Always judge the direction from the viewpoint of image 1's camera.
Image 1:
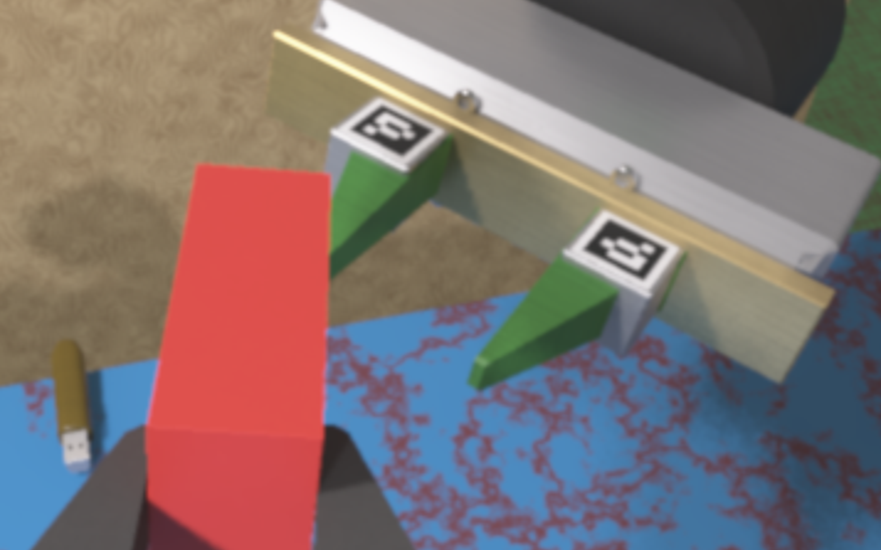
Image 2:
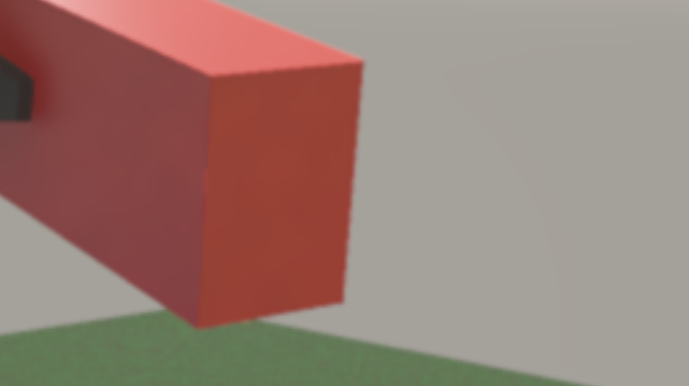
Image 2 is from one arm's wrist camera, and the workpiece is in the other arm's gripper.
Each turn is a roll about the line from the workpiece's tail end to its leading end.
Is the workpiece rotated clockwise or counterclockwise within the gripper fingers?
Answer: clockwise

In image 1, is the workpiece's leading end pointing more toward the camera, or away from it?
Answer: away
